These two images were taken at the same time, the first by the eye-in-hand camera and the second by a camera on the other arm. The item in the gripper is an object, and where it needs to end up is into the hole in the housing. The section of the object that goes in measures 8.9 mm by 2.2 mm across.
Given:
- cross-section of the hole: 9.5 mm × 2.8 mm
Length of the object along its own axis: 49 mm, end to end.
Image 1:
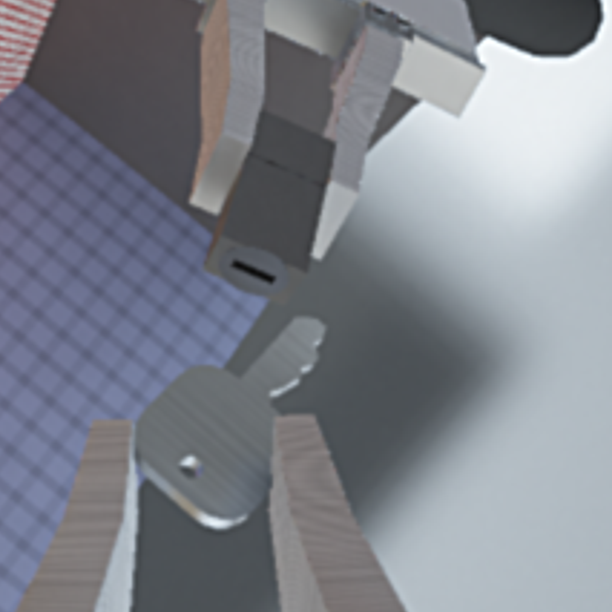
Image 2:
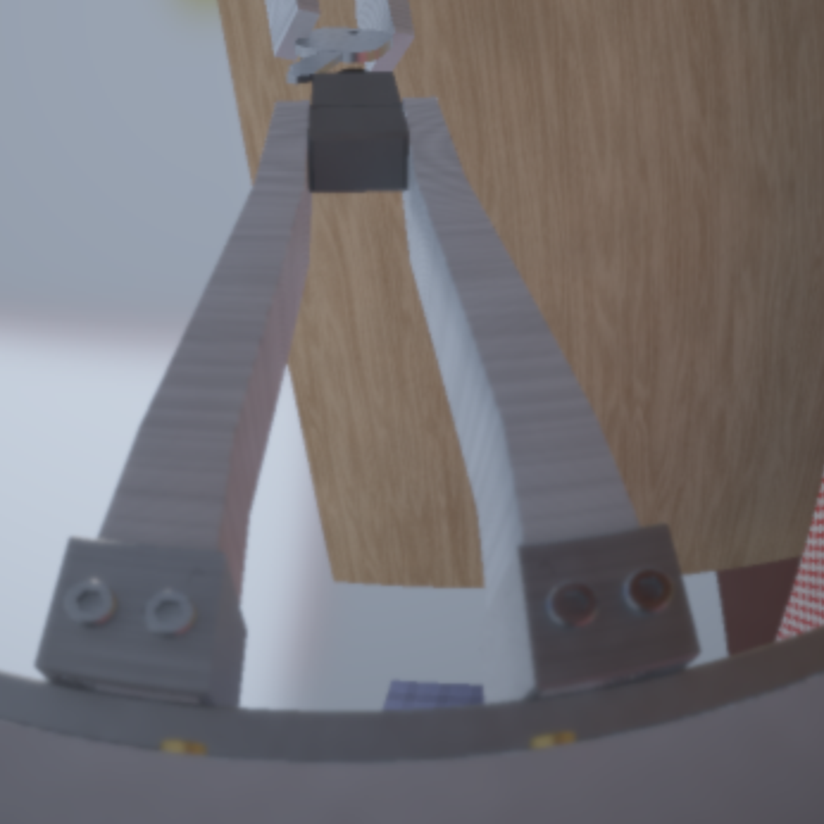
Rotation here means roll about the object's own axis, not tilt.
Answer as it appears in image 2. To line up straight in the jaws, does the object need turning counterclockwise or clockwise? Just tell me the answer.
clockwise

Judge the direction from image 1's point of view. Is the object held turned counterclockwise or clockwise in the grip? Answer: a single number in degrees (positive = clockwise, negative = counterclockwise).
21.4
